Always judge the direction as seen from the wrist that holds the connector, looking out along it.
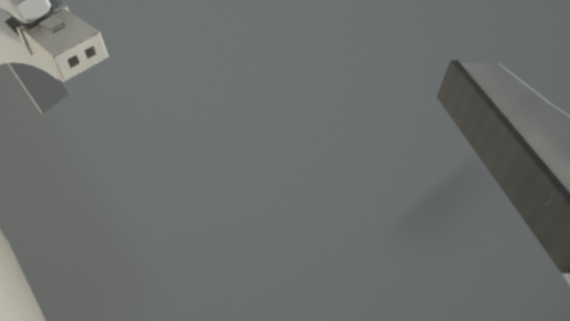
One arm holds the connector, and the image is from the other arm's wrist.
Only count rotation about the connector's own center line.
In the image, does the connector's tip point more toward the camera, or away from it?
toward
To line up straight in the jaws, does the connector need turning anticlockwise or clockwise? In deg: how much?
7 deg clockwise
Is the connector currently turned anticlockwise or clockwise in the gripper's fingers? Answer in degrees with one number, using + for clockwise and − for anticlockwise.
-7
